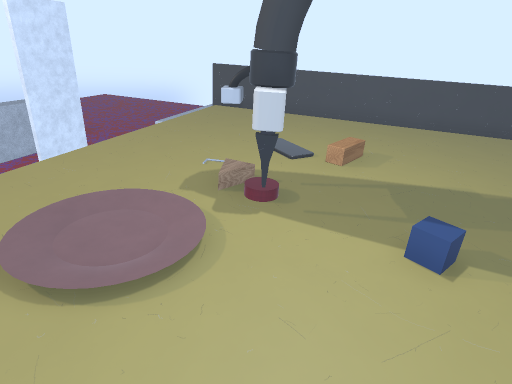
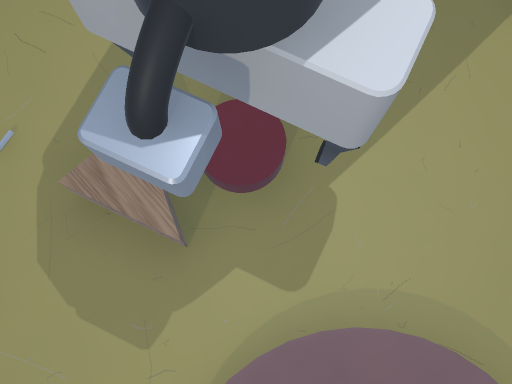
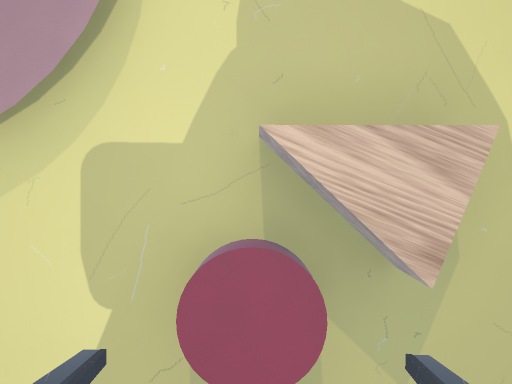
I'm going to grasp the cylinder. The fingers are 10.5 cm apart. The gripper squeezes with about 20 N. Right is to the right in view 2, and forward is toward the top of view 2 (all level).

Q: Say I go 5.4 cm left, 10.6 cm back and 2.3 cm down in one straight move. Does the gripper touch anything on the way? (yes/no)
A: yes
